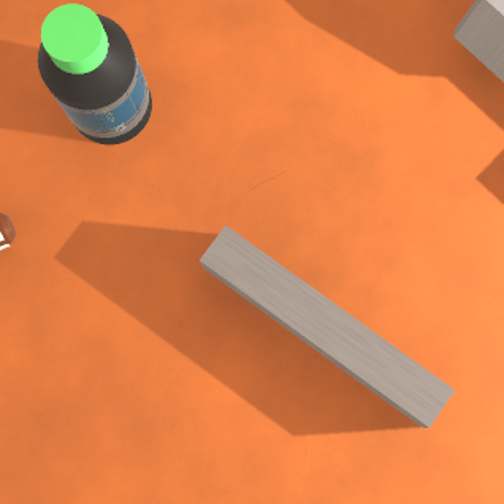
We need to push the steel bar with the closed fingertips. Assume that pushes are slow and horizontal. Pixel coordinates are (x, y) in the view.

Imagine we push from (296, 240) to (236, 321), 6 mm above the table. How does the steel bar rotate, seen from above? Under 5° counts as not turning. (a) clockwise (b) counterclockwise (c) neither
b

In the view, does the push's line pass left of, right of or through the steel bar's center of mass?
Left of it

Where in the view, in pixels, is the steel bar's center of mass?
(324, 327)
